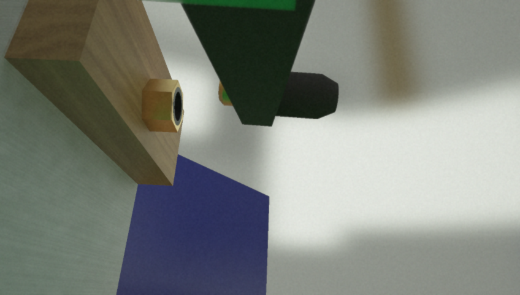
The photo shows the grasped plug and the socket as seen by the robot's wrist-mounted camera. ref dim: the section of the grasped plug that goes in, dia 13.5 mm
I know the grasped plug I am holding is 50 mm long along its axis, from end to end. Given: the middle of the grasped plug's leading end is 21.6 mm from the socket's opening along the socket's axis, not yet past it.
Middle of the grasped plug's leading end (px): [220, 89]
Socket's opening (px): [178, 106]
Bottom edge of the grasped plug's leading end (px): [219, 100]
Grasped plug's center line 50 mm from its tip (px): [335, 97]
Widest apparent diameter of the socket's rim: 29 px
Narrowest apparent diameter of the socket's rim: 7 px
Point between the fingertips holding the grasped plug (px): [260, 96]
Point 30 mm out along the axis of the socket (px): [240, 109]
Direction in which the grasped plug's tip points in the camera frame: [-1.00, -0.08, 0.03]
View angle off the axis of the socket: 75.8 degrees
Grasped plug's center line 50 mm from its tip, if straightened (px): [335, 94]
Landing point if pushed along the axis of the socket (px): [170, 87]
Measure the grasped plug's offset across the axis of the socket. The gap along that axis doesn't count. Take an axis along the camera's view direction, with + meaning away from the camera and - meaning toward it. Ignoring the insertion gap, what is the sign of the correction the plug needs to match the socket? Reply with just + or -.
+
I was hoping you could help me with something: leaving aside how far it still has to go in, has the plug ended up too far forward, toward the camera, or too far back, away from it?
forward
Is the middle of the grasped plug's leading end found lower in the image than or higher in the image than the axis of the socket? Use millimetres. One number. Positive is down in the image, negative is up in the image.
-8
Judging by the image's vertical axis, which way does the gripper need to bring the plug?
Down
